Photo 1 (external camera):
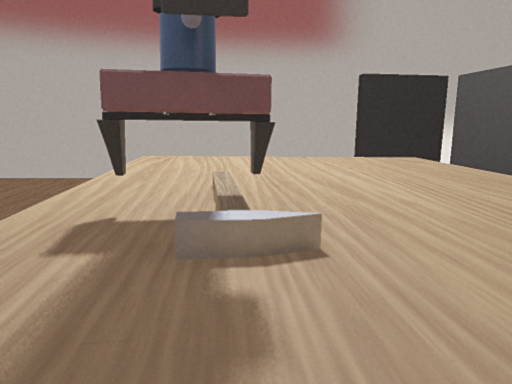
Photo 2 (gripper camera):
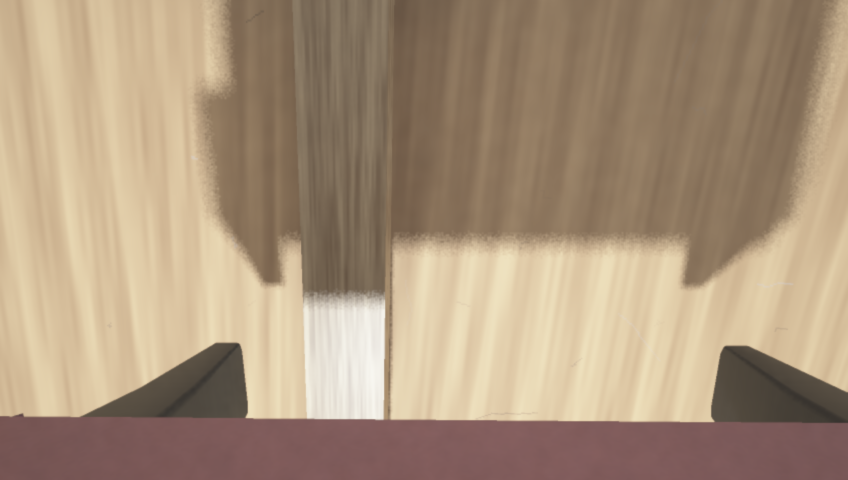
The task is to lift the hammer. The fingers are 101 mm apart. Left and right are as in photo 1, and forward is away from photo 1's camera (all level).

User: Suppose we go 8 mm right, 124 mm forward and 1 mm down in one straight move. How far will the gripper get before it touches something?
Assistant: All the way
